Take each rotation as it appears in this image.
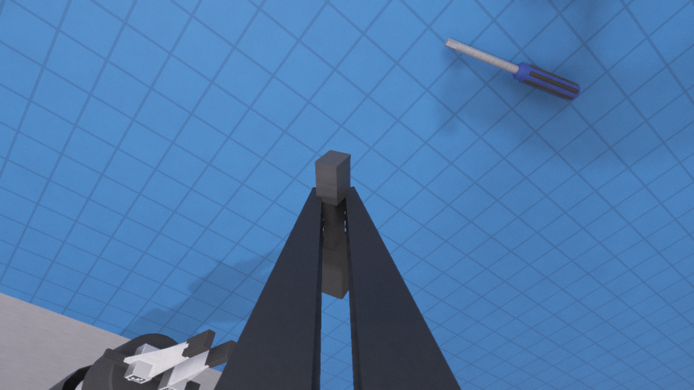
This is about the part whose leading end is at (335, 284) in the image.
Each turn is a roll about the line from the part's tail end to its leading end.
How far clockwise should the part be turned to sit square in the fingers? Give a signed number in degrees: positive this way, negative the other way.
-28.6
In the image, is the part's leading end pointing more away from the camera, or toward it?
Away
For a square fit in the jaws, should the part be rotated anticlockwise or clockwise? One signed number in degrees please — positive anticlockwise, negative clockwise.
28.6
